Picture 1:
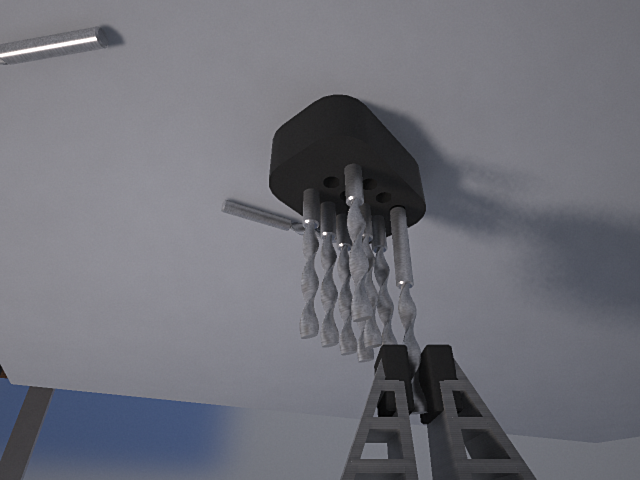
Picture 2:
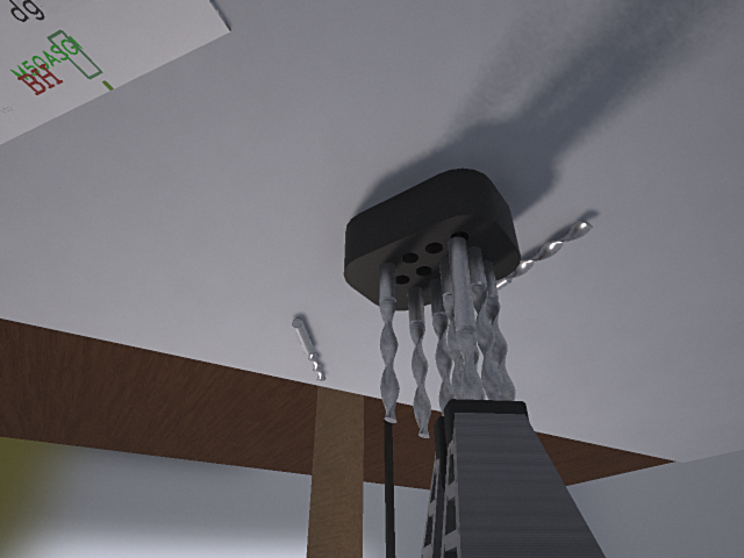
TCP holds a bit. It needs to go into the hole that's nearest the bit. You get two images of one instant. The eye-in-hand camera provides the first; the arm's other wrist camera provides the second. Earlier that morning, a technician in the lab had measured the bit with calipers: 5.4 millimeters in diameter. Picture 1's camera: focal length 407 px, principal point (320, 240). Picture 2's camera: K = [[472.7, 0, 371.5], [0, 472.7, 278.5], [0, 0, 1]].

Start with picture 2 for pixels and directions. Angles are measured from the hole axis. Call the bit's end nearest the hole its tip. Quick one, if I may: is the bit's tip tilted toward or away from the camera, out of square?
Toward
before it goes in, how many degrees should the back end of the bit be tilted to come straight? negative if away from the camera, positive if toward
+2°
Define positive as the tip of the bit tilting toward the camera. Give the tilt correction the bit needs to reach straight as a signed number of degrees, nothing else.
-2
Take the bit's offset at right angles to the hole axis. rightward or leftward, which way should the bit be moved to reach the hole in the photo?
rightward
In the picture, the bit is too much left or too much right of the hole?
Too much left
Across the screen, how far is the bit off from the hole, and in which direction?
1.0 mm to the left
